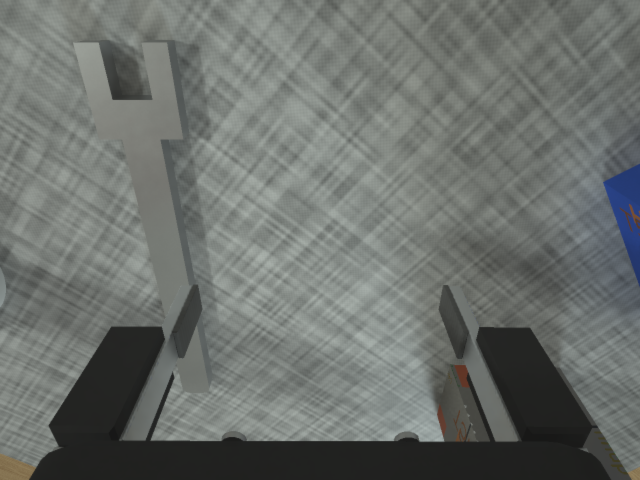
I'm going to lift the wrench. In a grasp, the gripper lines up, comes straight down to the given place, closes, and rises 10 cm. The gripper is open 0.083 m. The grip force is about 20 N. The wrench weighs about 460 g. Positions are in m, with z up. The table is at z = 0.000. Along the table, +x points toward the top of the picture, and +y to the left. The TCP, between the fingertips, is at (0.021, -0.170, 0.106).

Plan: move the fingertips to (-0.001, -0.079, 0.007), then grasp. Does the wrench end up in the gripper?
Yes

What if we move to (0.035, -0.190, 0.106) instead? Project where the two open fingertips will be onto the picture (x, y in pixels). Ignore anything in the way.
(255, 264) and (506, 264)

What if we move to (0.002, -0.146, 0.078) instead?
(166, 293) and (360, 294)

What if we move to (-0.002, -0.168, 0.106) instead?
(203, 347) and (425, 347)

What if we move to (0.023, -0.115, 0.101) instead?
(47, 282) and (281, 283)

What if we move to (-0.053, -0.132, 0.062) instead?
(168, 358) and (326, 359)

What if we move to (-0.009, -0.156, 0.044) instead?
(211, 268) and (374, 269)

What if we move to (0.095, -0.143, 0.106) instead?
(54, 68) and (376, 68)

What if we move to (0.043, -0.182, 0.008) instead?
(263, 147) and (423, 147)
